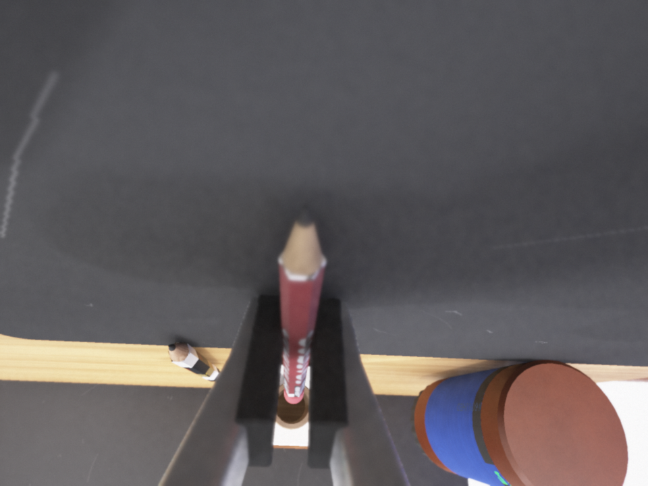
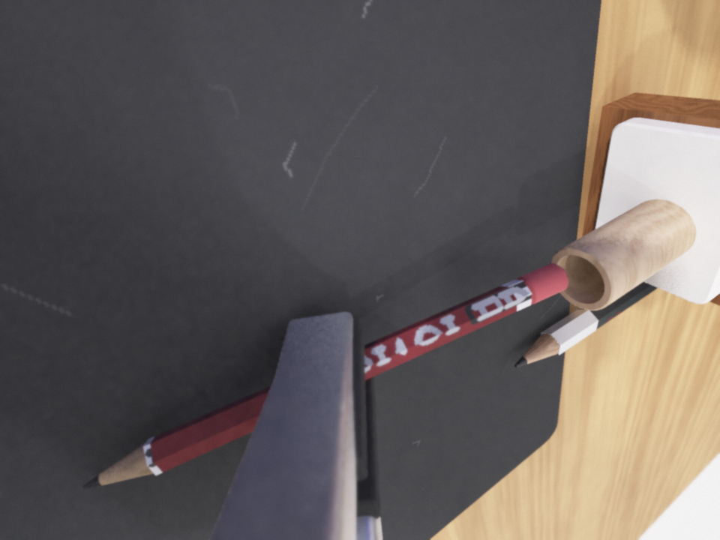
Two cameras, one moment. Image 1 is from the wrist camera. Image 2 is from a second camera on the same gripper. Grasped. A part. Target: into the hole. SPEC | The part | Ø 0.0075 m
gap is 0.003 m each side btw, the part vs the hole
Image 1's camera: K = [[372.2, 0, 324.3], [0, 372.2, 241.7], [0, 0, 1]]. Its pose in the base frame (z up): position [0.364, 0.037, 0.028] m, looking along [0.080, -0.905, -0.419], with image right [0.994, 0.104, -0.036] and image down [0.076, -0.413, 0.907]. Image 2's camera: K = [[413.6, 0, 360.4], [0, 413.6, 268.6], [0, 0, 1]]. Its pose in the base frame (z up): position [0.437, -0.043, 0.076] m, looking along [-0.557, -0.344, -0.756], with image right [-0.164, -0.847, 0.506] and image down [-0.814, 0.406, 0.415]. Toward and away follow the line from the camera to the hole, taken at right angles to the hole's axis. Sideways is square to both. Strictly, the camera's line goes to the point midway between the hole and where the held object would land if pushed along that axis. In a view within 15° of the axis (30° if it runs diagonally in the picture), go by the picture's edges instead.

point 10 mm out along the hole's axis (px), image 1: (292, 404)
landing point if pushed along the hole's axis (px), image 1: (293, 394)
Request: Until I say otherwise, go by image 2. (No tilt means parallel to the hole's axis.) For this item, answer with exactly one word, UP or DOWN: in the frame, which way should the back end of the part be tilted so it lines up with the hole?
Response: DOWN
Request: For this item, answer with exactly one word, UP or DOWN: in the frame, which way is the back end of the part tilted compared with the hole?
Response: UP
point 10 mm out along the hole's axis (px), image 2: (551, 296)
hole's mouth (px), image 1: (292, 404)
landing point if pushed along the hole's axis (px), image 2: (565, 272)
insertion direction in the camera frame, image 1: [-0.10, 0.41, 0.90]
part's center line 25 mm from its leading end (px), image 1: (294, 378)
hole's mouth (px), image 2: (578, 279)
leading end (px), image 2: (560, 275)
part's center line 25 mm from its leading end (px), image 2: (477, 312)
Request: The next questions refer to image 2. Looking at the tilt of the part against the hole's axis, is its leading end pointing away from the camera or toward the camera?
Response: toward
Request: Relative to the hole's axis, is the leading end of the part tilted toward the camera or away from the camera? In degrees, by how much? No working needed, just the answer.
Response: 6.6° toward
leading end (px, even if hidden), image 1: (293, 394)
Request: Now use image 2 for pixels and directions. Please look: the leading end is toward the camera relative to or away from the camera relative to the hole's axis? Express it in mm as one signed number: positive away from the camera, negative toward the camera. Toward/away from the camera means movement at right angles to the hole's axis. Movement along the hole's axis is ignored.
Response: 2.1
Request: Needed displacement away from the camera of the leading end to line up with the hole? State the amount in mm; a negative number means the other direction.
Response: -2.1
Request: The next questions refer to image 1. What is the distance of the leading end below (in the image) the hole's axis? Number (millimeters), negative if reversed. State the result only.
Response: -3.9
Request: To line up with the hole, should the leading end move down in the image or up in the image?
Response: down
